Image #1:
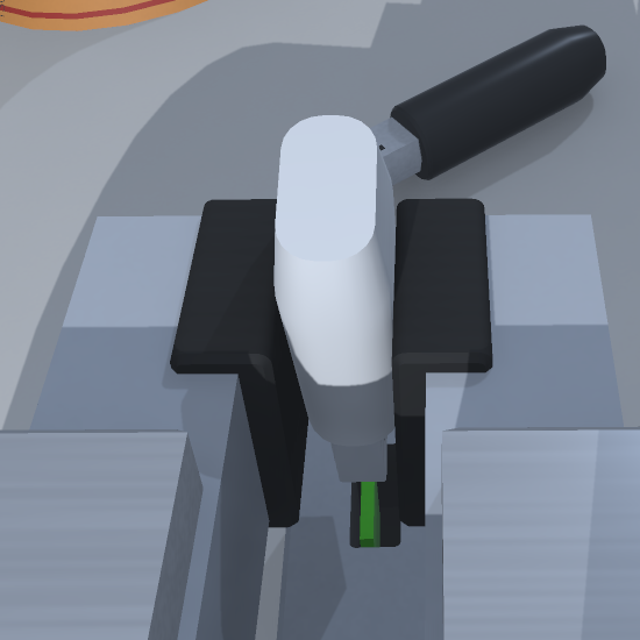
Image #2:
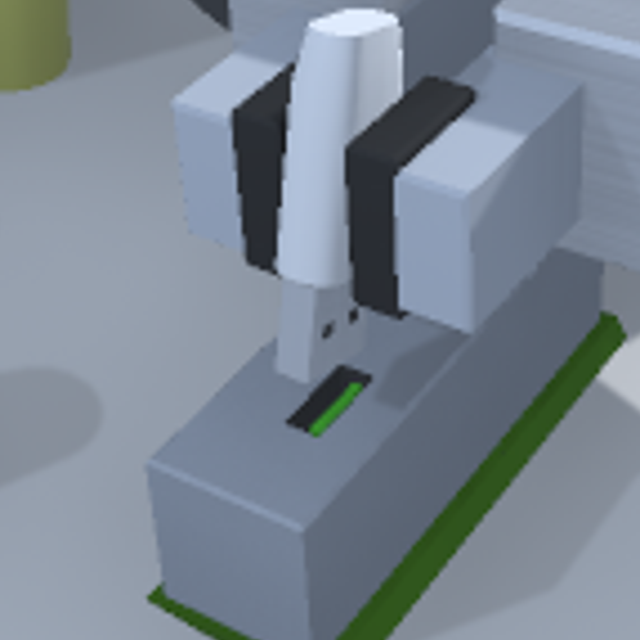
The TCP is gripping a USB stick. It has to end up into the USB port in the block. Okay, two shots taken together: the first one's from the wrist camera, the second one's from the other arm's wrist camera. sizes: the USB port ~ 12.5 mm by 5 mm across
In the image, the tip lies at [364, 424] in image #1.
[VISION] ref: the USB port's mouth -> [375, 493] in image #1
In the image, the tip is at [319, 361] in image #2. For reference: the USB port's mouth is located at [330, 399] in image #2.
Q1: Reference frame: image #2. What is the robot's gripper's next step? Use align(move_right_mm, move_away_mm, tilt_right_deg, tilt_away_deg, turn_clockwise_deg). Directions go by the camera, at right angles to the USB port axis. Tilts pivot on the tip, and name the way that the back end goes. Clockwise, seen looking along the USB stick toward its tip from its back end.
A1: align(0.9, 2.6, -8, -13, -1)
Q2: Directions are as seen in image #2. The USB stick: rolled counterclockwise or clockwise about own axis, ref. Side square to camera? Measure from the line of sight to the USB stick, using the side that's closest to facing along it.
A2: Clockwise
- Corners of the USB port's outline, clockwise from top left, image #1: [352, 444], [400, 443], [400, 546], [349, 548]
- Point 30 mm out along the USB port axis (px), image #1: [356, 283]
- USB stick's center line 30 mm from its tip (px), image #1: [339, 264]
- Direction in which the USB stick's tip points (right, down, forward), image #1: [-0.01, 0.46, 0.89]
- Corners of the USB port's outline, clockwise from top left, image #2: [340, 363], [376, 376], [319, 437], [283, 423]
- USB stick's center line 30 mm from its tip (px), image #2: [345, 111]
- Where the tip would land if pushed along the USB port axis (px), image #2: [323, 414]
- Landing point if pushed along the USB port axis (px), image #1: [369, 472]
